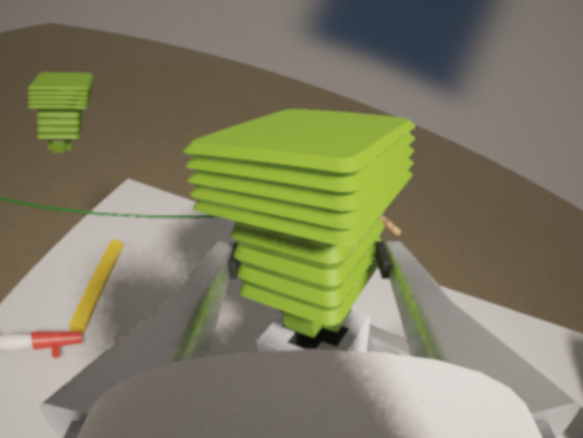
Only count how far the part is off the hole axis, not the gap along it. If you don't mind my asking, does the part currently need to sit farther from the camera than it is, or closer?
farther
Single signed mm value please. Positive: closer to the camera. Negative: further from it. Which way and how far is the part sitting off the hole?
2.9
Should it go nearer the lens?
No
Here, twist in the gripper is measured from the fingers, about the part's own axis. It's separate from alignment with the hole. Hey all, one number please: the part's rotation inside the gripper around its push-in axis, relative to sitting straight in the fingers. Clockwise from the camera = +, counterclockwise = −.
28.6°
